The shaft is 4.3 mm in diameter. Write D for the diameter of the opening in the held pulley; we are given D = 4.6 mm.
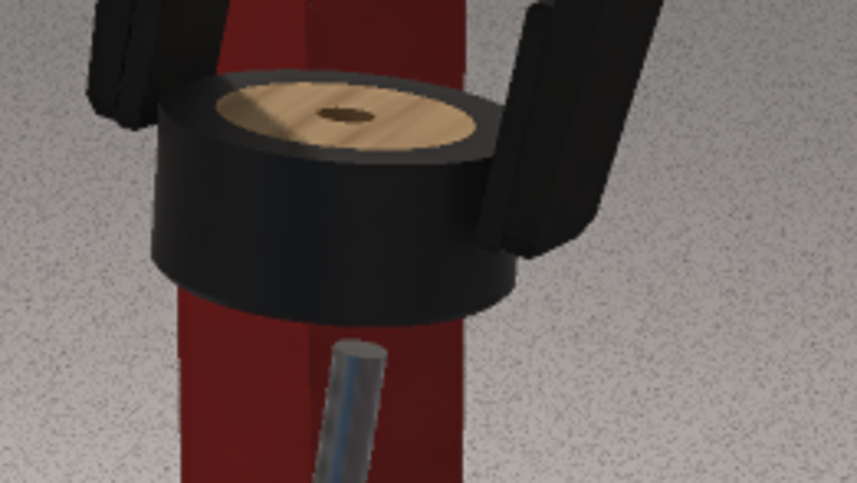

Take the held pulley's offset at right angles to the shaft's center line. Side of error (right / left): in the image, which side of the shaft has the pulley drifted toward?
Left
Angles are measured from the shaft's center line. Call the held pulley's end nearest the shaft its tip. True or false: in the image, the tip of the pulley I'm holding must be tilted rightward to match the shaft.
False
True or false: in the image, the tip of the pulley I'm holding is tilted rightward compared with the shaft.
True
